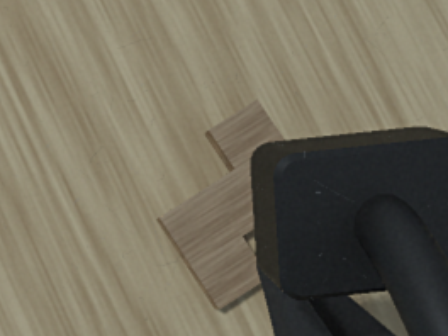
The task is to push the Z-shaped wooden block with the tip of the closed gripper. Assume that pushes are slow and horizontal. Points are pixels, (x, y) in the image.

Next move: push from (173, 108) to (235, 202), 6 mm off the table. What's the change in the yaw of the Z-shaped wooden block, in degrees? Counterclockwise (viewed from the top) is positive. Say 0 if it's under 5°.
0
